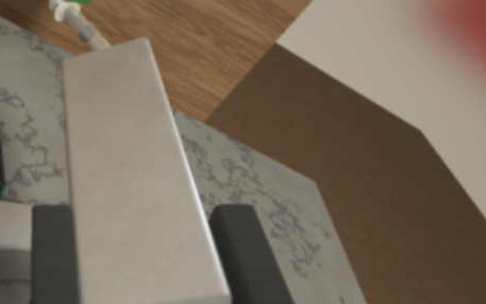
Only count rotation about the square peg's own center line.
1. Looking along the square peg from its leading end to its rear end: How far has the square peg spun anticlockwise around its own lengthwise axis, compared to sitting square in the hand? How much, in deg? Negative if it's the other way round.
-16
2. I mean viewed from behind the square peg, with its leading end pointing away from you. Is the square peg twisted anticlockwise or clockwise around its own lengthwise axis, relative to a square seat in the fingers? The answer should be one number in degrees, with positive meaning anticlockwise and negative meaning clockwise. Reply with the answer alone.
+16
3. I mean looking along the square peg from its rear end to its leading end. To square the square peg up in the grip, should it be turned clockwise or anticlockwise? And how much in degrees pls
Clockwise, 16°
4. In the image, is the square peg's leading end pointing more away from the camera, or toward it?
Away
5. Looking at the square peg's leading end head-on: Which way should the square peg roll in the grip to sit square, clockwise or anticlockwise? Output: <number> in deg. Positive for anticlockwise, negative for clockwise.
+16
